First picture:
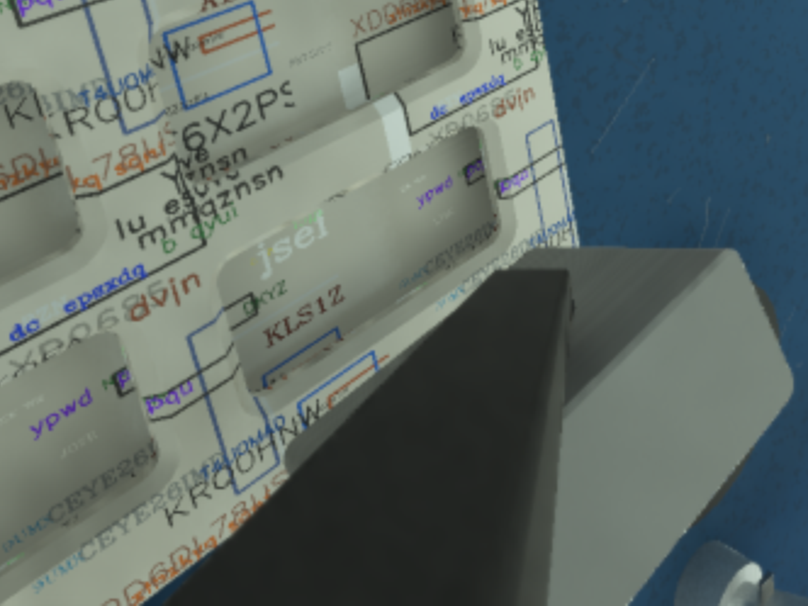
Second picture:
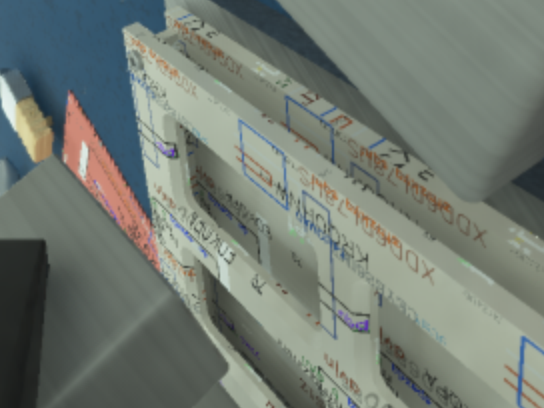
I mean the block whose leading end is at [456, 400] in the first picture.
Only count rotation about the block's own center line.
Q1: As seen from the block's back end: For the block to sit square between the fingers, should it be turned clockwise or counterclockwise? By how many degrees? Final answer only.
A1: clockwise, 3 deg
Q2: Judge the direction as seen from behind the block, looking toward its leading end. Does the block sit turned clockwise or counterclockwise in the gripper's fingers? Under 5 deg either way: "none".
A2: none
